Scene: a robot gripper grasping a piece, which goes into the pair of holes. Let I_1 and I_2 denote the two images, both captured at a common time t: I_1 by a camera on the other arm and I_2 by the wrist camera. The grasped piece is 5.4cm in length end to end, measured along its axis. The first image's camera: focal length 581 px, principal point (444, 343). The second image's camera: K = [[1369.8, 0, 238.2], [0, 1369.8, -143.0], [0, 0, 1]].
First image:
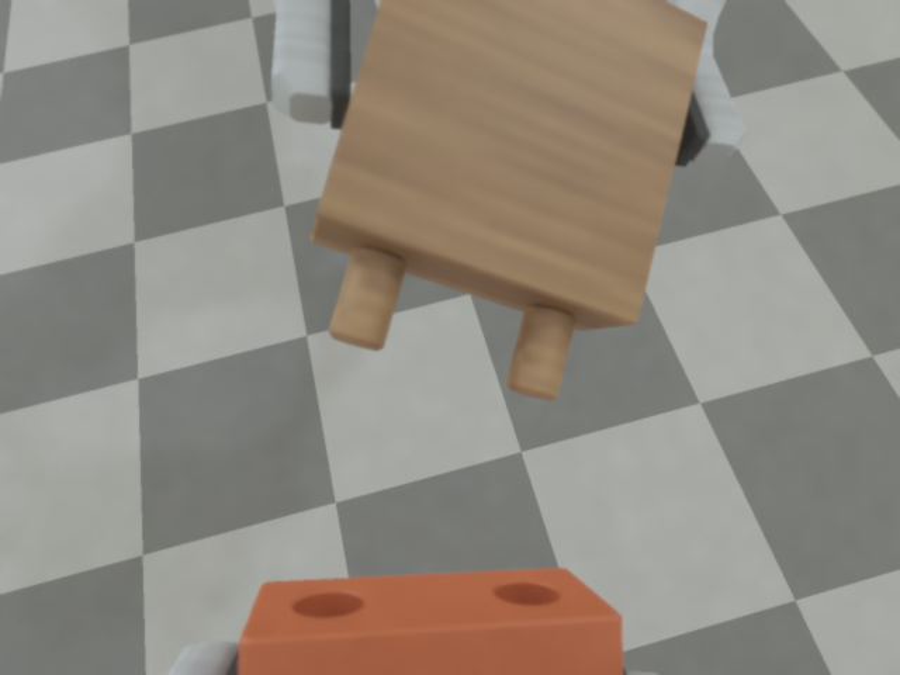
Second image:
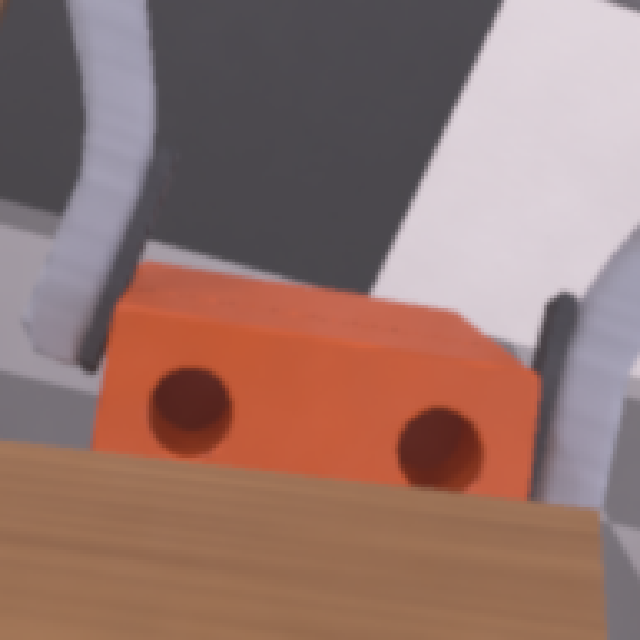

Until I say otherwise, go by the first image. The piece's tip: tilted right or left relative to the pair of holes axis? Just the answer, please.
left
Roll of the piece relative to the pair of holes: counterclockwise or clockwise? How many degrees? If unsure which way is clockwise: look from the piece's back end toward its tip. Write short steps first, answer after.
Across its tip, its midline runs from (328, 336) to (552, 401)
Matched to the pair of holes, that would run from (327, 337) to (557, 402)
So it's rolled about 6° counterclockwise
=> 6° counterclockwise
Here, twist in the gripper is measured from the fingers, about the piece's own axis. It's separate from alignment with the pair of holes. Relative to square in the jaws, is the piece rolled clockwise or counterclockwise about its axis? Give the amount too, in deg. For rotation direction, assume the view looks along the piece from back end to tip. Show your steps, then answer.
Across its tip, its midline runs from (328, 336) to (552, 401)
Square in the fingers, that would run from (327, 337) to (554, 401)
So it's rolled about 2° counterclockwise
=> 2° counterclockwise
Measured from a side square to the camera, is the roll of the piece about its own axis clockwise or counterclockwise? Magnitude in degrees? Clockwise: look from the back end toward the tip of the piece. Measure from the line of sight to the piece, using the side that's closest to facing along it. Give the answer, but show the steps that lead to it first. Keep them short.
Across its tip, its midline runs from (328, 336) to (552, 401)
Square to the camera, that would run from (329, 339) to (563, 402)
So it's rolled about 15° counterclockwise
=> 15° counterclockwise
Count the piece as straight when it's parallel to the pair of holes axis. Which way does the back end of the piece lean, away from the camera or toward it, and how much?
Away from the camera, 3 degrees.
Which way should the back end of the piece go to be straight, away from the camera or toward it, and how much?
Toward the camera, 3 degrees.
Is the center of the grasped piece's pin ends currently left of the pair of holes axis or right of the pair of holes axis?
right
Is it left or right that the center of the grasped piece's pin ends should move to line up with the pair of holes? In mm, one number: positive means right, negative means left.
-1.5
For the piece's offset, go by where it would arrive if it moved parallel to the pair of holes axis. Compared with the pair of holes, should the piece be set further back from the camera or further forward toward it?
Further forward
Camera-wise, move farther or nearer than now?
Nearer
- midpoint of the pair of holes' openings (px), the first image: (430, 597)
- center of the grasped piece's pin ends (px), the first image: (446, 370)
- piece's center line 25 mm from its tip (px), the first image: (496, 184)
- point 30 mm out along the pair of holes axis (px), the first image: (433, 342)
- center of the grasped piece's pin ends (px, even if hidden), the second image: (310, 539)
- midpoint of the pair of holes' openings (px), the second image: (314, 433)
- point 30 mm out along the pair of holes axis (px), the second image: (344, 527)
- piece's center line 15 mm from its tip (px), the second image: (266, 599)
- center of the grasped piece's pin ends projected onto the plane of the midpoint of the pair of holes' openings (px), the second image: (291, 453)
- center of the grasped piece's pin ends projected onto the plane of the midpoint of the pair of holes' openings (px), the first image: (443, 590)
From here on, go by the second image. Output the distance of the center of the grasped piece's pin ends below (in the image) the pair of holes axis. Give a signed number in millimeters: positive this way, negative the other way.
1.7
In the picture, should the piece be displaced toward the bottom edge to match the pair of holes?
No
